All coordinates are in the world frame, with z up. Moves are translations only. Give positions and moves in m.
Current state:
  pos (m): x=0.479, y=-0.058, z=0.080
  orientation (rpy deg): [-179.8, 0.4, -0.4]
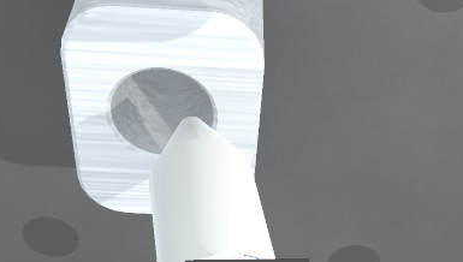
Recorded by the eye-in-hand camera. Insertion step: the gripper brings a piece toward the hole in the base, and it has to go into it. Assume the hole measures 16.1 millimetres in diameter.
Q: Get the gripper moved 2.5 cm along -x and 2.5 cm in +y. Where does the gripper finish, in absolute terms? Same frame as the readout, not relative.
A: x=0.454, y=-0.033, z=0.080
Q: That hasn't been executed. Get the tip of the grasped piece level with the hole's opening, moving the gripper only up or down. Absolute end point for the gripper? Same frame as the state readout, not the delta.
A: x=0.479, y=-0.058, z=0.076
